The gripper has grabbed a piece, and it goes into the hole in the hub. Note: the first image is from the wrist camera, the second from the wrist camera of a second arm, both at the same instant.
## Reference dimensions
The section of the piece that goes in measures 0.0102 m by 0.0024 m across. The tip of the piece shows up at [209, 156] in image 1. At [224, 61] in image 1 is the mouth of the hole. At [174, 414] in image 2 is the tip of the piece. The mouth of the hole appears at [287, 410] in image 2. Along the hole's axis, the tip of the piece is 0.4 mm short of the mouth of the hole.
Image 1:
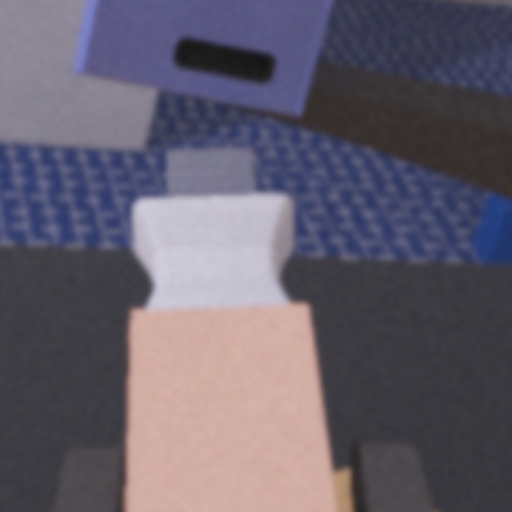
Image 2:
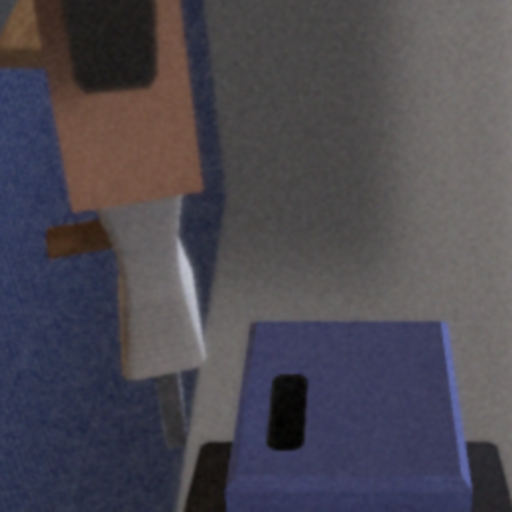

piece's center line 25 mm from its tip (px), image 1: [217, 294]
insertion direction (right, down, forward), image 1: [0.02, -0.37, 0.93]
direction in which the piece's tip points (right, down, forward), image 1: [-0.02, -0.42, 0.91]
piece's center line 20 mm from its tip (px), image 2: [152, 269]
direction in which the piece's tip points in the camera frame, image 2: [0.04, 0.91, 0.41]
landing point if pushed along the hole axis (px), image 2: [174, 416]
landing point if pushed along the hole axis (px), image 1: [209, 154]
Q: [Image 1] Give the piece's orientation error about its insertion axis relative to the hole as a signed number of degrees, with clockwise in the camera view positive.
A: -14°
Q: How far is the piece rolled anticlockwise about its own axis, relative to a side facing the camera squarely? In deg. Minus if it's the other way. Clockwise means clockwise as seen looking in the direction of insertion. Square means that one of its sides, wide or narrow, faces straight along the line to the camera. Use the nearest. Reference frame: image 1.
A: -1
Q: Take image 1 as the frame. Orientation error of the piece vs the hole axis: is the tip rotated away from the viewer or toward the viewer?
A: toward
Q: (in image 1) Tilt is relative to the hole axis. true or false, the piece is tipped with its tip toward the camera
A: true
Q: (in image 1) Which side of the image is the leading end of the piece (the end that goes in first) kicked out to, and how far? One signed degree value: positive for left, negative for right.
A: 2°
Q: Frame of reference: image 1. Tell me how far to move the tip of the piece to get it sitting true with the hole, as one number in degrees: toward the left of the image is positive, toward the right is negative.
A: -2°
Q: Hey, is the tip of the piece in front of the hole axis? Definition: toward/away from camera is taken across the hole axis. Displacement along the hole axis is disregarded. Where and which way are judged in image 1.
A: no
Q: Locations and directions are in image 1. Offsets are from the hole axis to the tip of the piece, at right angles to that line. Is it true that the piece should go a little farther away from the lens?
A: No
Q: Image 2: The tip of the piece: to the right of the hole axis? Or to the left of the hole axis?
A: left
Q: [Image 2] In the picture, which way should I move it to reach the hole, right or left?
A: right
